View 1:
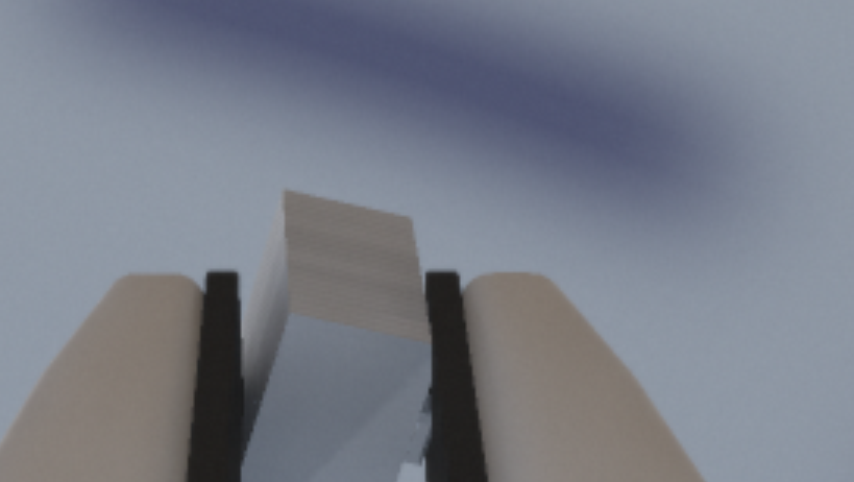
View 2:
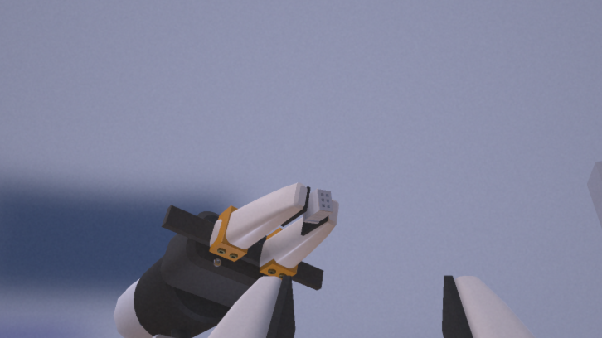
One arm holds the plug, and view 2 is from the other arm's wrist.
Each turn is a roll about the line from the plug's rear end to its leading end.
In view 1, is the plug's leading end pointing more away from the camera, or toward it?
Away
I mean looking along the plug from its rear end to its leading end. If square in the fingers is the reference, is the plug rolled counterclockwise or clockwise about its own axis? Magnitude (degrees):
Clockwise, 16 degrees
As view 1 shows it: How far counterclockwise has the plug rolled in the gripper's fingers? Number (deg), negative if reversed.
-16
